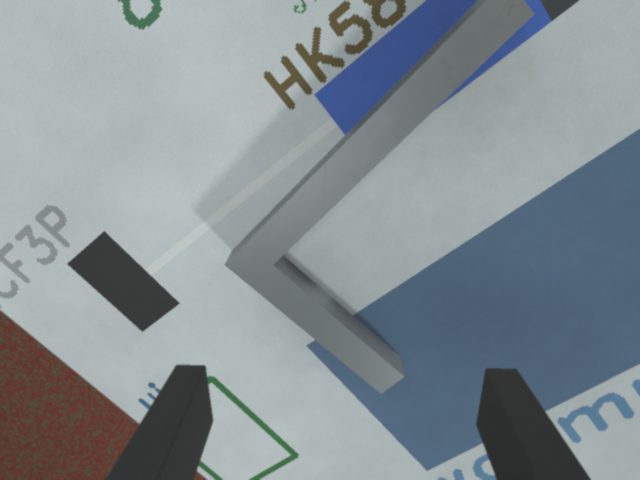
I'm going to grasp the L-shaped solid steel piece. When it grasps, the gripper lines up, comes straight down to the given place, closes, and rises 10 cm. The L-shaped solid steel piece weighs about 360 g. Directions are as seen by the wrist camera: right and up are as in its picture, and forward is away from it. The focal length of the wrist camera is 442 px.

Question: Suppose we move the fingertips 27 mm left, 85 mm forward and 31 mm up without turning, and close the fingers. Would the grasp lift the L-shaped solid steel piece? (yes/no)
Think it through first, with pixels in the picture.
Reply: Open fingertips: (196, 253) and (343, 253)
Their height above the table: 5 mm
Way in: clear.
The fingers overlap it by 9 mm from their tips.
Width at the pads: 28 mm
Once gripped, the pads press on it about 20° from head-on.
Weight: about 360 g
Center of mass: (348, 220), 40 mm horizontally from the middle of where it's gripped
The pads can hold that.
Answer: yes
